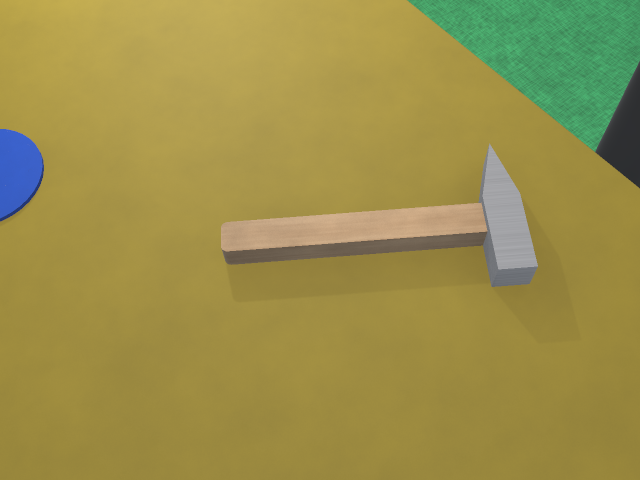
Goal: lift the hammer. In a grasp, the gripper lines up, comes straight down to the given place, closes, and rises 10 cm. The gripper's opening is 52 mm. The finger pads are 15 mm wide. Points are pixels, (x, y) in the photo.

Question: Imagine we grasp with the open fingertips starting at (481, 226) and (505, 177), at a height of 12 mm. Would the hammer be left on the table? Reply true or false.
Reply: true
